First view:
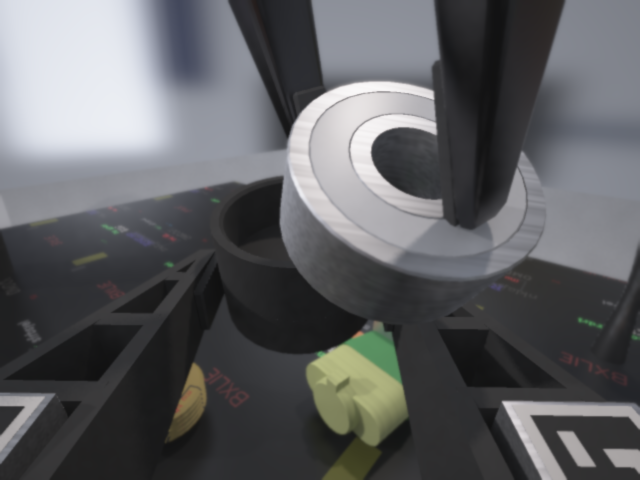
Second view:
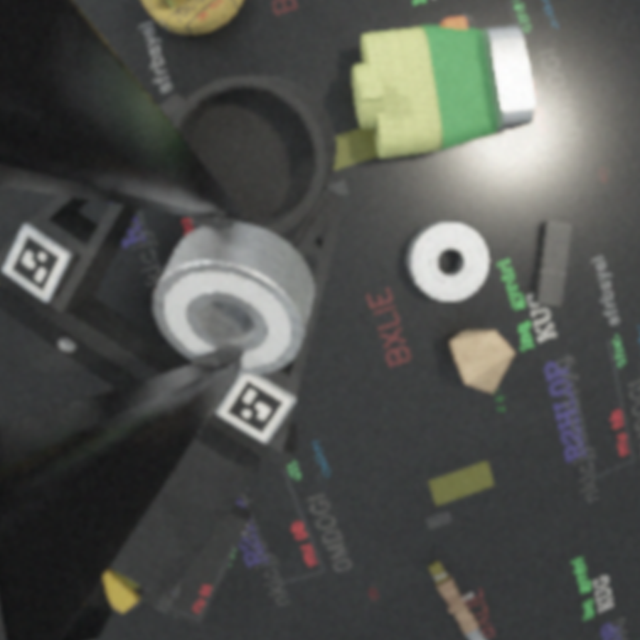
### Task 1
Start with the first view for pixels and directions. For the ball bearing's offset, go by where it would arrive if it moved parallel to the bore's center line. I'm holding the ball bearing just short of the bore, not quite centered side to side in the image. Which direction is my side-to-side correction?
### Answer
Leftward.

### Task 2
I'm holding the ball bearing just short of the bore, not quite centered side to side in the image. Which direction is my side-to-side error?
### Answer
Rightward.

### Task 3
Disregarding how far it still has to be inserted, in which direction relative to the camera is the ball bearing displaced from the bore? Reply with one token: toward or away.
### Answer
toward

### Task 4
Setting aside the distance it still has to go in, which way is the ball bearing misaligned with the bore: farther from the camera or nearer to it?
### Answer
Nearer

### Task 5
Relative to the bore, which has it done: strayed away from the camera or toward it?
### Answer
toward

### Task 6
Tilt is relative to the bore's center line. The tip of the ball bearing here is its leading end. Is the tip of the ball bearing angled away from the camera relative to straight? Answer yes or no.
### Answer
yes

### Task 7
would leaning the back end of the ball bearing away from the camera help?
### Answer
yes

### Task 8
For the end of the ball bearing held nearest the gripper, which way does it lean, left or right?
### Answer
right

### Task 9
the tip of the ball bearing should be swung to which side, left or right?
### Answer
right

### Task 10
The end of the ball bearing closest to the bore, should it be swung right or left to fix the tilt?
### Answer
It should be swung right.
